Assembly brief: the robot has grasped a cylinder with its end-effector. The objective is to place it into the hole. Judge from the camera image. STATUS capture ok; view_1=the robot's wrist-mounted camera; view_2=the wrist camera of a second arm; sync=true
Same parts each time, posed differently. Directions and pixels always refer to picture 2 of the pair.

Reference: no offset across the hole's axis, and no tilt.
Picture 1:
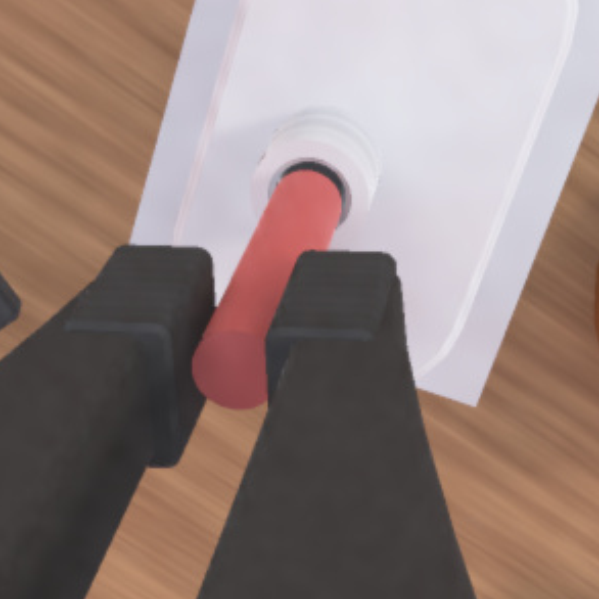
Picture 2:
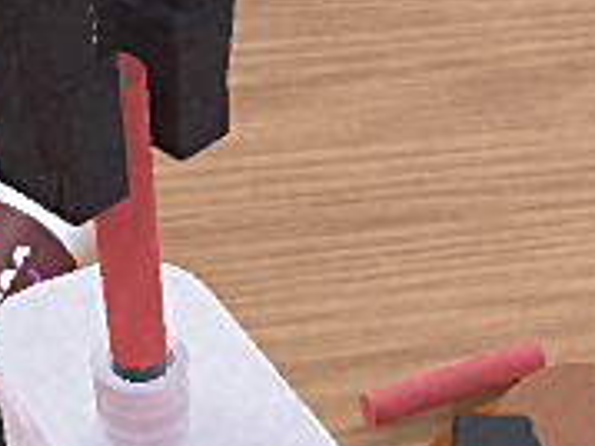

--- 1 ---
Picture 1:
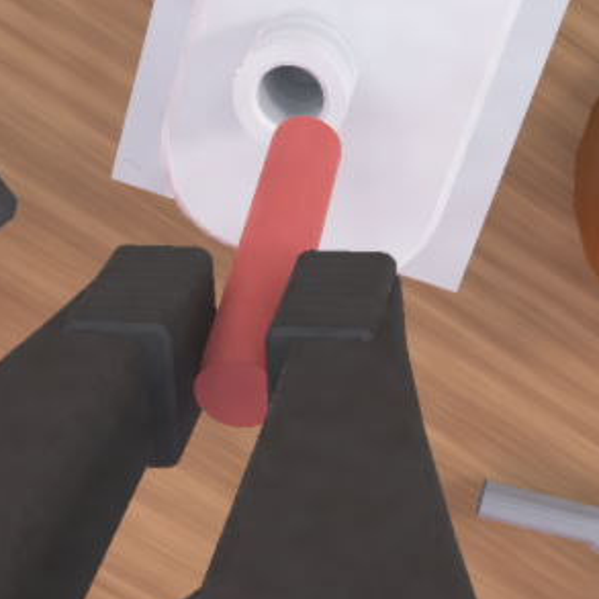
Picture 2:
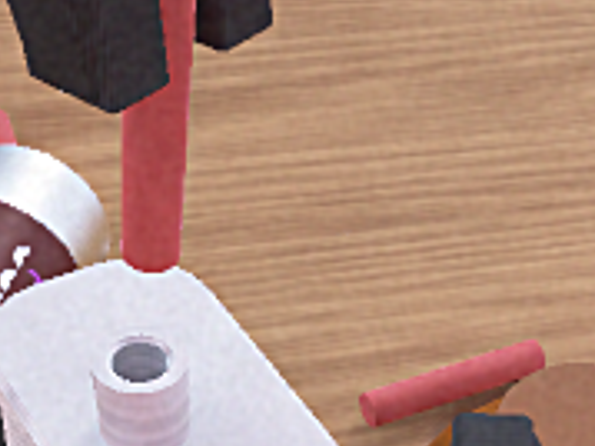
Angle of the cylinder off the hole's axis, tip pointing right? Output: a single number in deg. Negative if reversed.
-5
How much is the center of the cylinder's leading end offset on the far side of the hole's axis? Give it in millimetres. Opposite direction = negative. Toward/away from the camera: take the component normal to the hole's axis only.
3
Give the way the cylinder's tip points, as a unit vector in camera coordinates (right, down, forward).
[-0.20, 0.56, 0.81]

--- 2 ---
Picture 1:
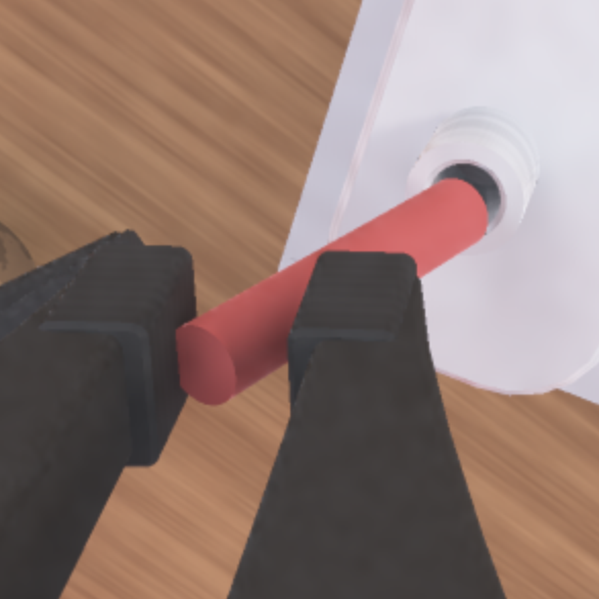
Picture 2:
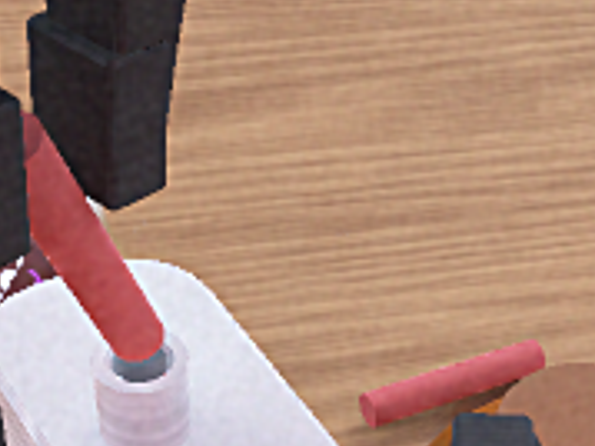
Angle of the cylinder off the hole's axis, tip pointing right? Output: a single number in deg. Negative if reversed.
15
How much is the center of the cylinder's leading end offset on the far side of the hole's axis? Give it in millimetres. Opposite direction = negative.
0
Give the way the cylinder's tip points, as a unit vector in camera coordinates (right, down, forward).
[0.10, 0.36, 0.93]
